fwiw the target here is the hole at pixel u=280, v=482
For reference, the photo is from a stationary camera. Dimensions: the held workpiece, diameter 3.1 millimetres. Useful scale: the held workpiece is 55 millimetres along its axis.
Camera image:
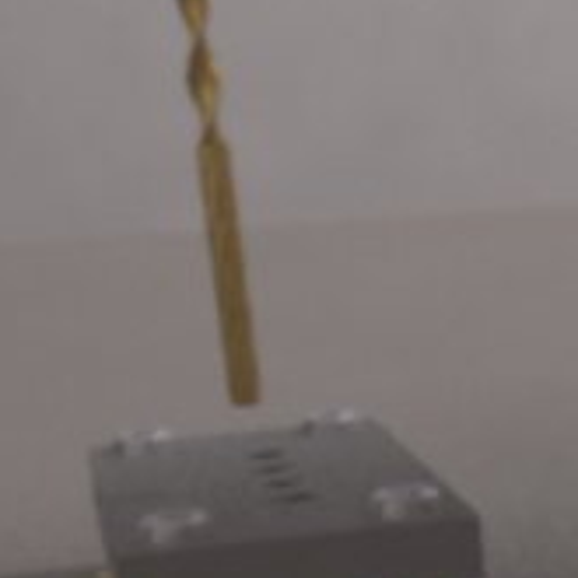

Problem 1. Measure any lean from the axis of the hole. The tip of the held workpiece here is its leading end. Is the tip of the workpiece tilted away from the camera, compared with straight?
Yes

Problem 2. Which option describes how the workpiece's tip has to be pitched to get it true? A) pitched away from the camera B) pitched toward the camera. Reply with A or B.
B

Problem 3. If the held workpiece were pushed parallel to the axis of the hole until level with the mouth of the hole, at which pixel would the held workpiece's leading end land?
x=254, y=488

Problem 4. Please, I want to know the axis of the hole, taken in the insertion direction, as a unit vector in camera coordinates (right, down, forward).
[0.06, 0.99, 0.15]

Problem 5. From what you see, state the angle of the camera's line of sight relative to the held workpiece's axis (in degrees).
76°

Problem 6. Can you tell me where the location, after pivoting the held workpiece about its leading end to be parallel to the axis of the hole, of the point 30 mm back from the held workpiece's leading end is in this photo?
x=218, y=80

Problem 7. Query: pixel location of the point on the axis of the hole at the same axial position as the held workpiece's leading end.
x=272, y=398

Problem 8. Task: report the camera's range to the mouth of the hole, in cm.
22.6 cm

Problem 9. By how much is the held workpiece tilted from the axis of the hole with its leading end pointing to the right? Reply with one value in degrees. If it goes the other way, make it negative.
2

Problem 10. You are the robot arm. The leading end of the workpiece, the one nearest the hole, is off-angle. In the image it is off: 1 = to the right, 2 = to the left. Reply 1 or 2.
1

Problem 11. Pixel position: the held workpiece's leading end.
x=246, y=403

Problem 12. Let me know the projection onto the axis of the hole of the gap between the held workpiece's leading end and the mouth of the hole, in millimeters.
8.1 mm

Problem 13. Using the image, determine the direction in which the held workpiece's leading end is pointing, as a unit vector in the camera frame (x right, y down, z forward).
[0.08, 0.96, 0.26]

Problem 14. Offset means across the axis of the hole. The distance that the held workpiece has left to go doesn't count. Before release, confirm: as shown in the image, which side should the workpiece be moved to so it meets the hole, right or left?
Right
